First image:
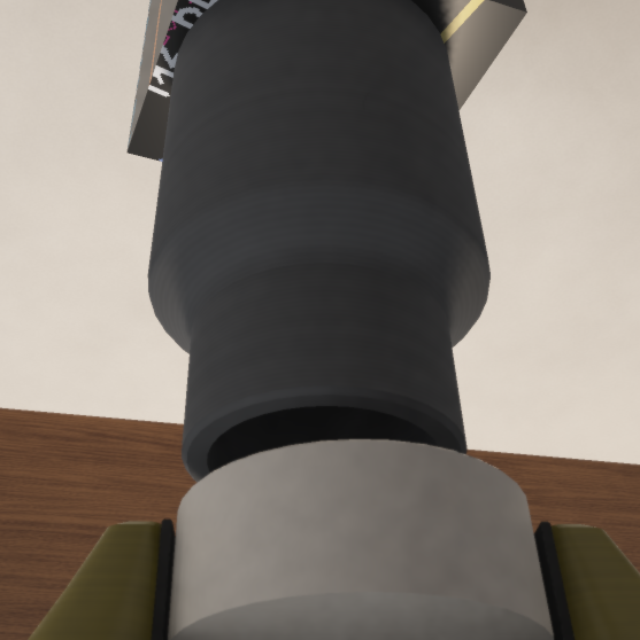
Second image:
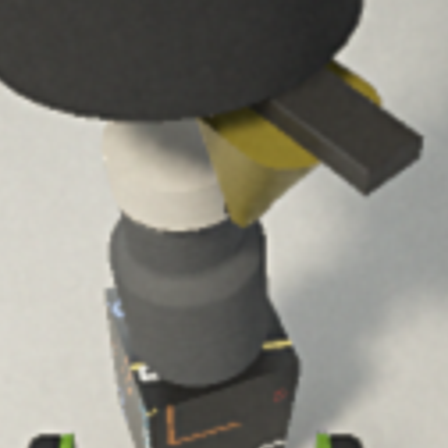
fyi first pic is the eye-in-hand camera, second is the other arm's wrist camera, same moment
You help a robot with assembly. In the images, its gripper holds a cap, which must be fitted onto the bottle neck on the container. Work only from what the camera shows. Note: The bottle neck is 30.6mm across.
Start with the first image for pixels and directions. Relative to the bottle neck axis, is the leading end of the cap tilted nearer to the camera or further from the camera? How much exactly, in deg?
0.0 deg

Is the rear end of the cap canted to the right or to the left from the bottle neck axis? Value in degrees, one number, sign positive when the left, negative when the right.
-0.2

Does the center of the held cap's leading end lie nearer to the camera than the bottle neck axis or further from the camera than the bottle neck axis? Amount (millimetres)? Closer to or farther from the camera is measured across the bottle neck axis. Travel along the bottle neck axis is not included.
0.2 mm nearer

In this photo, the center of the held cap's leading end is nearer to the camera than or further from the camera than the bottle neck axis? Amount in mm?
0.2 mm nearer
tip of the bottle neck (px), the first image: (323, 464)
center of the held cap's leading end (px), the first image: (350, 519)
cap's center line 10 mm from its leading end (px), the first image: (356, 623)
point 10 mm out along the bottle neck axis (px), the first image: (326, 558)
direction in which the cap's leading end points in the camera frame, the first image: [0.01, -0.74, 0.67]
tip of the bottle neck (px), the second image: (178, 186)
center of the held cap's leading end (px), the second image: (183, 173)
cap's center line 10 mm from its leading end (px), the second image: (179, 143)
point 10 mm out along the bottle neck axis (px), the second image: (174, 157)
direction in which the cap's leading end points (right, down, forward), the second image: [0.08, 0.56, 0.83]
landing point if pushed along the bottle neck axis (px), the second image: (186, 191)
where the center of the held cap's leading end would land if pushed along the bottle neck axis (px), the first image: (347, 462)
